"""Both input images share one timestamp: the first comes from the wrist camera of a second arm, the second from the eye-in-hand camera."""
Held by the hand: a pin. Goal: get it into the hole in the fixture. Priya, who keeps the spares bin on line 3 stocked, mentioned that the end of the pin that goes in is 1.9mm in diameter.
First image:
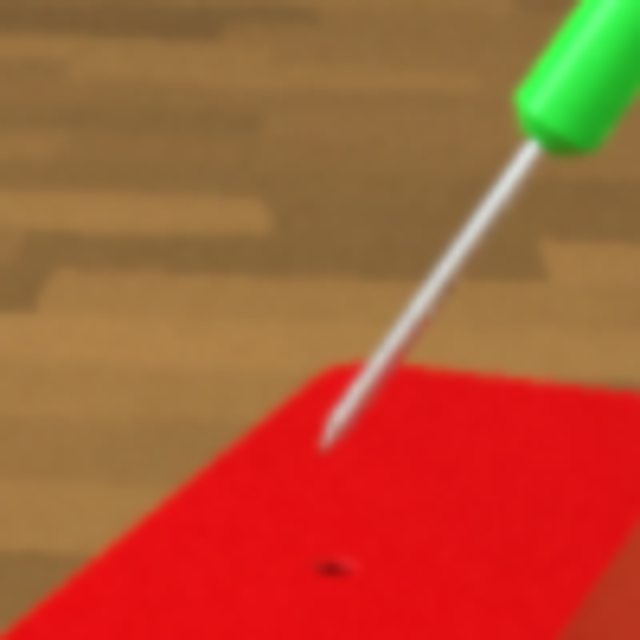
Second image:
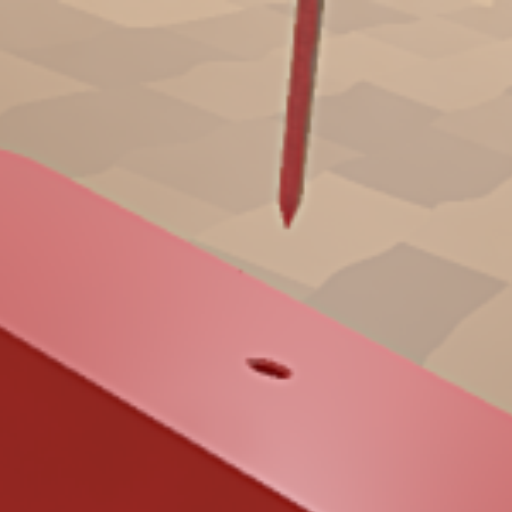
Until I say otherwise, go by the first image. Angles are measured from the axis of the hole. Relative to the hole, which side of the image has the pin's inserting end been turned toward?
Left

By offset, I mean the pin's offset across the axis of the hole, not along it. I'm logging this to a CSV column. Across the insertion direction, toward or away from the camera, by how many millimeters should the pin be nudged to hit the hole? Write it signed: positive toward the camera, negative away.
-2.3

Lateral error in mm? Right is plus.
-1.4 mm

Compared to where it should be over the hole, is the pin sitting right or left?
left
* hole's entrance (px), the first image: x=335, y=567
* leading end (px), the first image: x=320, y=452
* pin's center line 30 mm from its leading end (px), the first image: x=555, y=125
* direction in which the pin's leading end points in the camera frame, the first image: [-0.56, 0.80, 0.23]
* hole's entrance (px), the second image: x=269, y=368
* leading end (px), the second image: x=286, y=228
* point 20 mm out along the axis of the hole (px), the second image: x=351, y=97
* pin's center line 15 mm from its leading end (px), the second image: x=304, y=56
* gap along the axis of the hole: 9.8 mm
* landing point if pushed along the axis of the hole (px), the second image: x=249, y=353
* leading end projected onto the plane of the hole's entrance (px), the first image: x=316, y=576

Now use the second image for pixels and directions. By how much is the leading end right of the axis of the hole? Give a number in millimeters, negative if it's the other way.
-1.8

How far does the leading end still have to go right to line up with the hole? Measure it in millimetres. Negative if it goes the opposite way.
1.8
